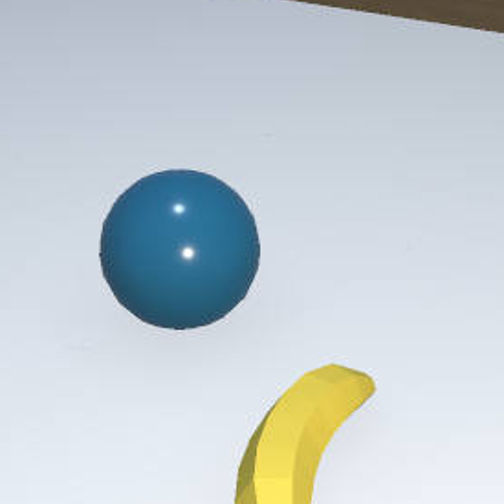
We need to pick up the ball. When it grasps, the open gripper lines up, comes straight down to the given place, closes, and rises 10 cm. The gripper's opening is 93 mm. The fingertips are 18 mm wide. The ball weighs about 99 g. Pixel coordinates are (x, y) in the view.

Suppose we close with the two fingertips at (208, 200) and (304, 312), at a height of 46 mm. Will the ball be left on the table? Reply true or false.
true
